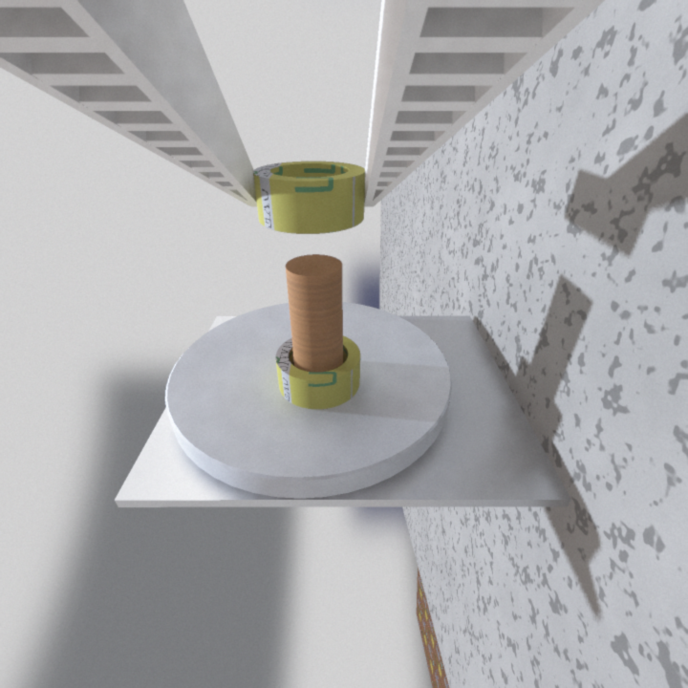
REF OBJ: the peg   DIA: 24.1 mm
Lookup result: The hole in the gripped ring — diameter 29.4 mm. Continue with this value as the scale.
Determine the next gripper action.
It's lined up and straight, so guide it straight on.
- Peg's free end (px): [314, 264]
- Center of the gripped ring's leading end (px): [311, 217]
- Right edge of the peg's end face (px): [342, 263]
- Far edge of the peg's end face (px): [313, 254]
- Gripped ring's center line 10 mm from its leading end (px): [310, 191]
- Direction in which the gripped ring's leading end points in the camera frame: [0.00, 0.83, 0.56]
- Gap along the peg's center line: 19.1 mm
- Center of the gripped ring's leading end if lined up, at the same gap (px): [311, 218]
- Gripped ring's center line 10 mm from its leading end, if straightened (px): [310, 191]
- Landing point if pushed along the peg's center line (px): [314, 263]
